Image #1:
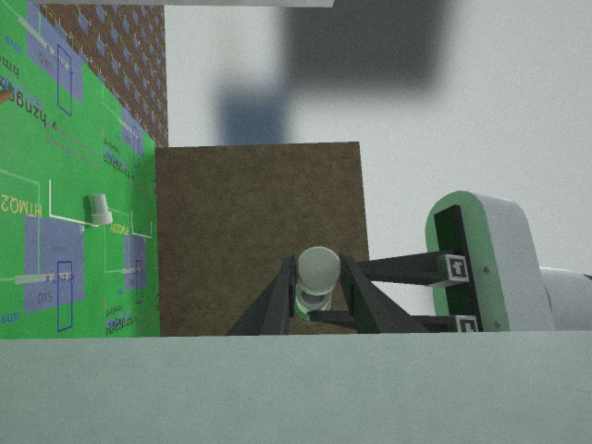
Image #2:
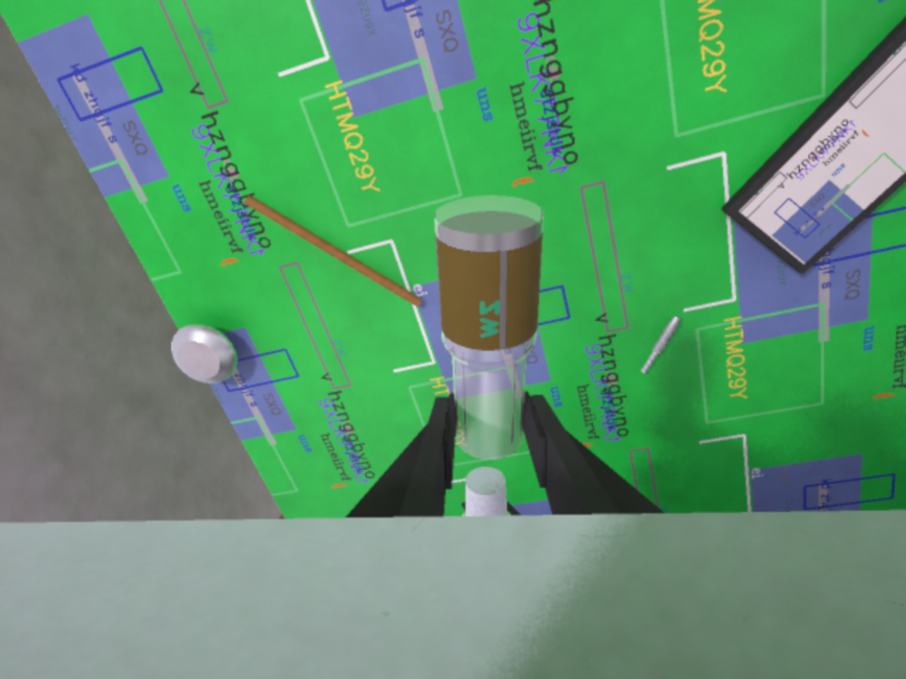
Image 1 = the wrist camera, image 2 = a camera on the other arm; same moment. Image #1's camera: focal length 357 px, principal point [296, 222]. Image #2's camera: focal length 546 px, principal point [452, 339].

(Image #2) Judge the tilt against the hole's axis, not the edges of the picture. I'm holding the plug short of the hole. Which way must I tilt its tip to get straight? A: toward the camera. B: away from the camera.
A
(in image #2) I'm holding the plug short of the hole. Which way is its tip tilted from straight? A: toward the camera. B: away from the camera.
B
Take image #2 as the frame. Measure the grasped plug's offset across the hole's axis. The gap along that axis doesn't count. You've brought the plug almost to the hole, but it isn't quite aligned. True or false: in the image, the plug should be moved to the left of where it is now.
False
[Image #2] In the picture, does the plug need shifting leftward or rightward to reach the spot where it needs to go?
It needs shifting rightward.
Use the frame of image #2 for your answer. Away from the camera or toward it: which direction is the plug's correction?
Toward the camera.
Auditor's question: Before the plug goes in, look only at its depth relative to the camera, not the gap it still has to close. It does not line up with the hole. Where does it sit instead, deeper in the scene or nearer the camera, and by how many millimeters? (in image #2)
Deeper in the scene, 0.9 mm
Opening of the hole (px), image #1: [313, 290]
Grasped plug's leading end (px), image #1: [312, 281]
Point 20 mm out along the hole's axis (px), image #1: [314, 283]
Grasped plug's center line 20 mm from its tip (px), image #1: [316, 273]
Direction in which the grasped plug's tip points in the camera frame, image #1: [-0.05, 0.33, 0.94]
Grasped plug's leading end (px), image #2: [485, 480]
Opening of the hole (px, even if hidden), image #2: [489, 436]
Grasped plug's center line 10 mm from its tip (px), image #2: [486, 503]
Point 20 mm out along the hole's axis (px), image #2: [489, 483]
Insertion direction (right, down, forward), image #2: [-0.04, -0.84, -0.55]
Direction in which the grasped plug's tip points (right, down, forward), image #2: [-0.05, -0.87, -0.49]
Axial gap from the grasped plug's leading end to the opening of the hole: 19.8 mm
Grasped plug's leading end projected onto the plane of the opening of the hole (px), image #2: [485, 434]
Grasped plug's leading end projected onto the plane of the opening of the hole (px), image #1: [311, 288]
